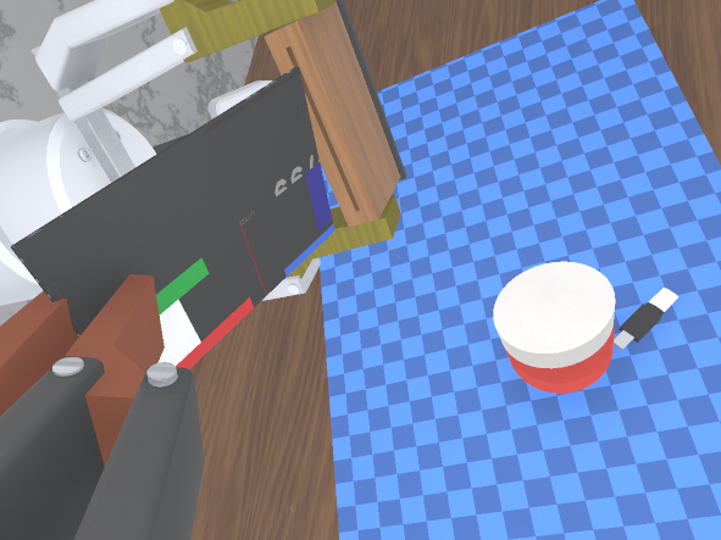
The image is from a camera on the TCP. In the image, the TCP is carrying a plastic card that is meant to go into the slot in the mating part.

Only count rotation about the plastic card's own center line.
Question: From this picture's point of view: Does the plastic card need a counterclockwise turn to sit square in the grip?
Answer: no
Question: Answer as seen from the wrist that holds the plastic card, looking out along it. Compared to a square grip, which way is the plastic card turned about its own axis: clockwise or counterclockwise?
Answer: counterclockwise
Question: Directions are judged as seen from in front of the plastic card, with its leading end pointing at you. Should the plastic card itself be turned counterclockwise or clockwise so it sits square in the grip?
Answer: counterclockwise
